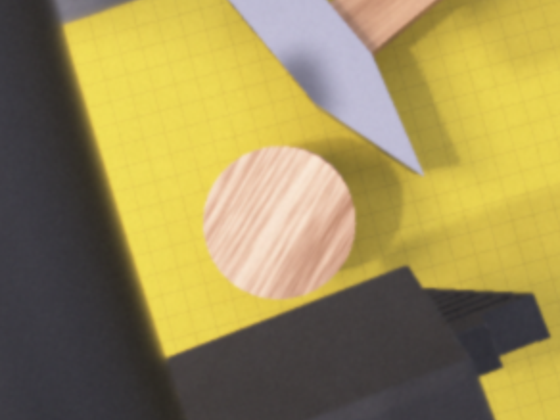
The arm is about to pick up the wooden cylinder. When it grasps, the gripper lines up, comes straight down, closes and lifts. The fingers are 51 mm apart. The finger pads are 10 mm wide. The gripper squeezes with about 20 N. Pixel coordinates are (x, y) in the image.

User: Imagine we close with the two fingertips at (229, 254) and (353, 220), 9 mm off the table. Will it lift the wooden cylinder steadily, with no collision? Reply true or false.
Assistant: false
